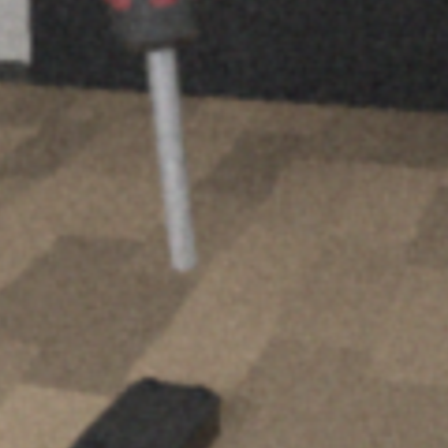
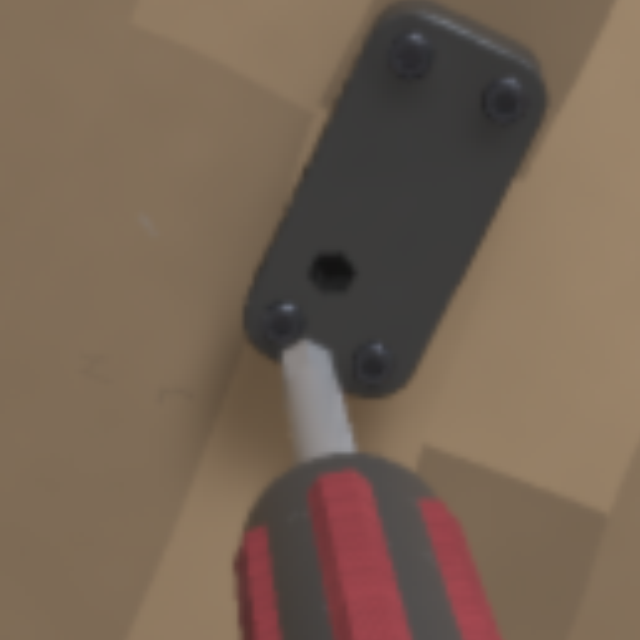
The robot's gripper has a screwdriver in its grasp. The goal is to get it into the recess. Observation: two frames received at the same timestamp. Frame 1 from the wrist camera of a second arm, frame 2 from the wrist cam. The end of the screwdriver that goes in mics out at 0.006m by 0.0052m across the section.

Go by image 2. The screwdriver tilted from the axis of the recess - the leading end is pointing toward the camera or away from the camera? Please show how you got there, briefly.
Leading end at (305,364)
50 mm back along its center line: (343,536)
If it were straight, that would be at (263,553)
The difference has a component of 30.2 px toward the camera
At about 10.06 px/mm, that's 30.2 / 10.06 = 3.0 mm
Its rear end leans asin(3.0 / 50) = 3° that way, so its leading end points away from the camera
=> Away
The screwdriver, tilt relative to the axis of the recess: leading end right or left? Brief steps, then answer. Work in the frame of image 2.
Leading end at (305,364)
50 mm back along its center line: (343,536)
If it were straight, that would be at (263,553)
The difference has a component of 74.6 px right
At about 11.2 px/mm, that's 74.6 / 11.2 = 6.7 mm
Its rear end leans asin(6.7 / 50) = 8° that way, so its leading end points left
=> Left
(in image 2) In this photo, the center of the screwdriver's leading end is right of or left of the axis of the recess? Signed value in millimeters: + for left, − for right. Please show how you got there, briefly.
Leading end at (305,364), recess at (331,273)
Gap along the axis ≈ 35.0 mm
Pushed straight in, it lands at (326,270)
Its miss has a component of 6.2 px left
Scale that way ≈ 7.92 px/mm
Offset = 6.2 / 7.92 = 0.8 mm
=> 0.8
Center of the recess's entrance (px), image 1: (175,407)
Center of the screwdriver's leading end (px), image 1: (184,266)
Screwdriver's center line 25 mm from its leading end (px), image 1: (172,160)
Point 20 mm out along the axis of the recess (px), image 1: (178,328)
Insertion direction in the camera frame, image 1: [0.01, 0.90, 0.43]
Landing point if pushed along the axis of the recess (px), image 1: (178,407)
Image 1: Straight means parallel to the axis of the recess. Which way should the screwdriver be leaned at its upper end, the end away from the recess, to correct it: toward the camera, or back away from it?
Back away from it
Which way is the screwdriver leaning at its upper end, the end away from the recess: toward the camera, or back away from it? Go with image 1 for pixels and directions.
Toward the camera
